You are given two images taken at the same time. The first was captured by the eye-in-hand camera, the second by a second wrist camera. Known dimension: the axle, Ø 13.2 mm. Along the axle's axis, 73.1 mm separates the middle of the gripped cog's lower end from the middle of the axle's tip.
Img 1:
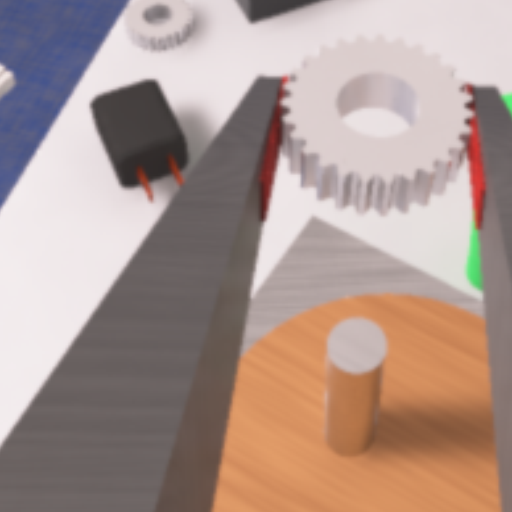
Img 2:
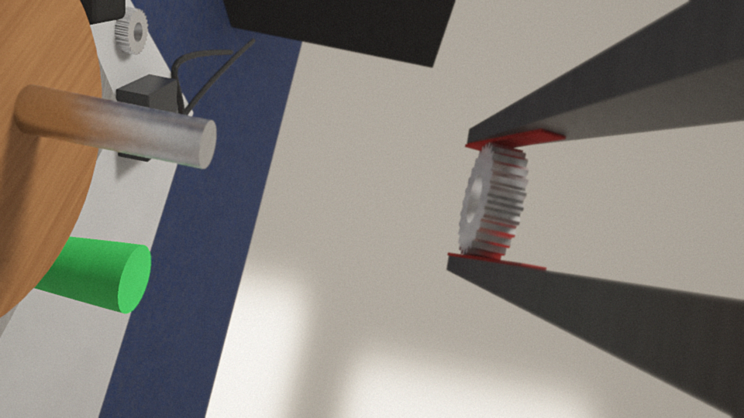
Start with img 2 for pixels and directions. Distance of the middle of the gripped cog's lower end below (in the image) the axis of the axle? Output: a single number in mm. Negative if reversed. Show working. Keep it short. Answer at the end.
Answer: Leading end at (474,198), axle at (208,144)
Gap along the axis ≈ 73.1 mm
Pushed straight on, it lands at (209,145)
Its miss has a component of 0.7 px down in the image
Scale that way ≈ 3.73 px/mm
Offset = 0.7 / 3.73 = 0.2 mm
=> 0.2
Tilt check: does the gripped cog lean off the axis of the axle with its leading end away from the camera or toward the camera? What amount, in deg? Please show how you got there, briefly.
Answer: Leading end at (474,198)
10 mm back along its center line: (509,206)
If it were straight, that would be at (510,205)
The difference has a component of 0.1 px away from the camera
At about 0.99 px/mm, that's 0.1 / 0.99 = 0.1 mm
Its tail end leans asin(0.1 / 10) = 1° that way, so its leading end points toward the camera
=> 1° toward
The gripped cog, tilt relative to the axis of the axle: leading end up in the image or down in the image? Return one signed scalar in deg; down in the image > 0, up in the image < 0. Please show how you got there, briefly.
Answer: Leading end at (474,198)
10 mm back along its center line: (509,206)
If it were straight, that would be at (510,205)
The difference has a component of 0.9 px down in the image
At about 3.68 px/mm, that's 0.9 / 3.68 = 0.2 mm
Its tail end leans asin(0.2 / 10) = 1° that way, so its leading end points up in the image
=> -1
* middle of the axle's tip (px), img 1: (357,345)
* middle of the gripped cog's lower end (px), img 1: (374,138)
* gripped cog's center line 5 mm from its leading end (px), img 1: (376,119)
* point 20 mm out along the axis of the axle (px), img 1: (360,300)
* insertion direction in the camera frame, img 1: [-0.10, 0.67, 0.74]
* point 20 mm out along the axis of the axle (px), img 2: (281,159)
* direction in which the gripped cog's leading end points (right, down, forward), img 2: [-0.98, -0.22, -0.03]
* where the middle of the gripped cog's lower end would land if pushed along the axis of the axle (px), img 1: (357,340)
